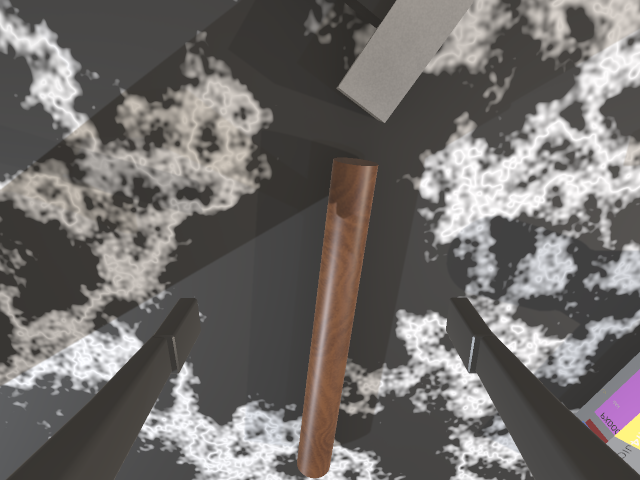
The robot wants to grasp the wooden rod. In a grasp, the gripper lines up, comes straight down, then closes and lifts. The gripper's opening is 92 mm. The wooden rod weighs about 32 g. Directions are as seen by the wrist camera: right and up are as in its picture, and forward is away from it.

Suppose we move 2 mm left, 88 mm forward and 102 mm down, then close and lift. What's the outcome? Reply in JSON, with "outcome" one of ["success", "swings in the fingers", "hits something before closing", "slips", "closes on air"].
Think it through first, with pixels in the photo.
Open fingertips: (240, 456) and (394, 456)
Their height above the table: 6 mm
Way in: clear.
The fingers overlap it by 14 mm from their tips.
Width at the pads: 20 mm
Once gripped, the pads press on it head-on.
Weight: about 32 g
Center of mass: (331, 335), 87 mm horizontally from the middle of where it's gripped
The pads can hold that.
Answer: {"outcome": "success"}

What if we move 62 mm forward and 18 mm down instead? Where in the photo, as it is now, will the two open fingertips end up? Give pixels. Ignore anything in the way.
(235, 326) and (408, 325)

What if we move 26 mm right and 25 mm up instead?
(268, 246) and (516, 245)

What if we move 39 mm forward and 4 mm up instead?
(225, 291) and (420, 290)

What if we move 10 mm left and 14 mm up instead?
(171, 277) and (418, 276)
